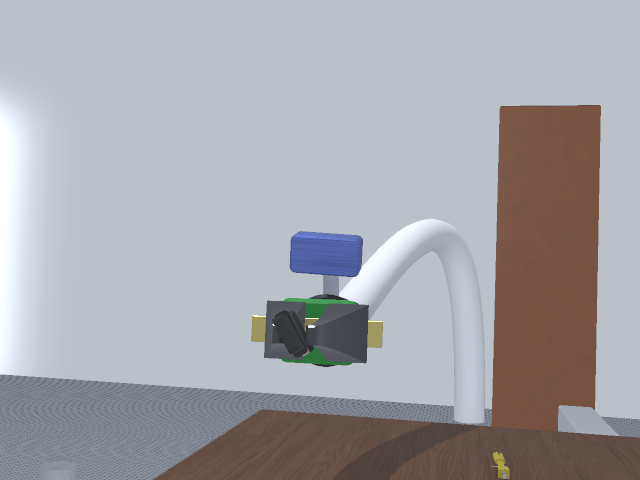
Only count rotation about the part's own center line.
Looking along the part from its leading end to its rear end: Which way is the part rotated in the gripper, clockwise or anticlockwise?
anticlockwise
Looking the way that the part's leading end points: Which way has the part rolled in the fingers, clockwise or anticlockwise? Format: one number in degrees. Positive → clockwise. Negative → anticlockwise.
+31
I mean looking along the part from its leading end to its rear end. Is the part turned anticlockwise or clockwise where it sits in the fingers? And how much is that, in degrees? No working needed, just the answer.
31 degrees anticlockwise
